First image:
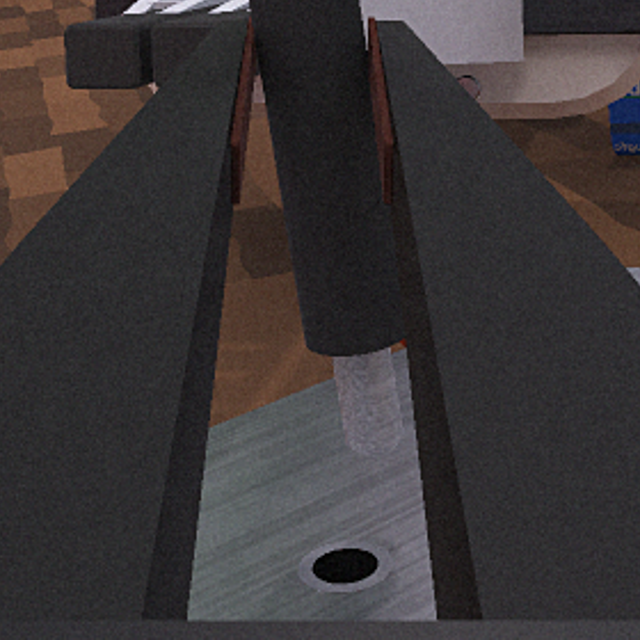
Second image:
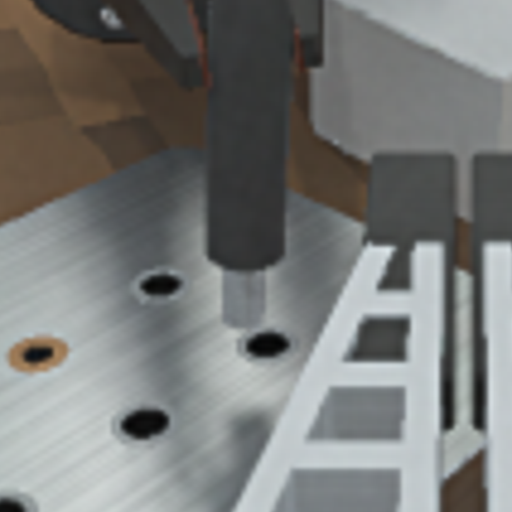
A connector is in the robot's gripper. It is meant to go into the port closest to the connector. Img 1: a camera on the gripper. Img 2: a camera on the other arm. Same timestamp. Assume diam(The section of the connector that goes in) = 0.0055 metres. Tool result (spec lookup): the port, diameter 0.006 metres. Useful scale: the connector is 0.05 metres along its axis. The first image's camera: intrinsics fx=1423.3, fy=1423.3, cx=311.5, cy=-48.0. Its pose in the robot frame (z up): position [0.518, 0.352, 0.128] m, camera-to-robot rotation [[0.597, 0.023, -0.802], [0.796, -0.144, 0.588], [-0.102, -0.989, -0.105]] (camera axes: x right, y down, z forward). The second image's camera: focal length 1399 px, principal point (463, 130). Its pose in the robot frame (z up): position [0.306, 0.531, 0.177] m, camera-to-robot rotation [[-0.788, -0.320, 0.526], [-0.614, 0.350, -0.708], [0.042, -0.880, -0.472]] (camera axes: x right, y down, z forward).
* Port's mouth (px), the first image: (345, 566)
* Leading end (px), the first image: (376, 445)
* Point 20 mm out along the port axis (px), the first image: (323, 353)
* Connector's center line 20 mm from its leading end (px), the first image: (342, 241)
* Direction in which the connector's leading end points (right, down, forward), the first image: [0.16, 0.98, 0.11]
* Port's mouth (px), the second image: (267, 345)
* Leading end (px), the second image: (242, 322)
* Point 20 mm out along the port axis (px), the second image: (264, 220)
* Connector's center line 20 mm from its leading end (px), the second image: (246, 188)
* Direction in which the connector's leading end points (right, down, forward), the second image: [-0.09, 0.89, 0.45]
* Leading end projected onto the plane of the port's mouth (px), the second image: (244, 374)
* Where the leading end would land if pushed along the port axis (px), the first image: (384, 530)
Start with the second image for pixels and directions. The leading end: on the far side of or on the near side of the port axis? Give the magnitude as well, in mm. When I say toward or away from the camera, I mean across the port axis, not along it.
6.1 mm to the near side
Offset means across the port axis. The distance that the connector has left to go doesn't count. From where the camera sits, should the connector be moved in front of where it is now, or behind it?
behind
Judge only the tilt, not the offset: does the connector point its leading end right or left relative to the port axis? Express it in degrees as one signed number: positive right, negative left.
-3
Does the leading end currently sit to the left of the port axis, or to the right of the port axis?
Left
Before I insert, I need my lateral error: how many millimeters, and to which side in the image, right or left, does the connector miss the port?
3.2 mm, left
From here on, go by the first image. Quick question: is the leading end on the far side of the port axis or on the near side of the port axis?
Far side
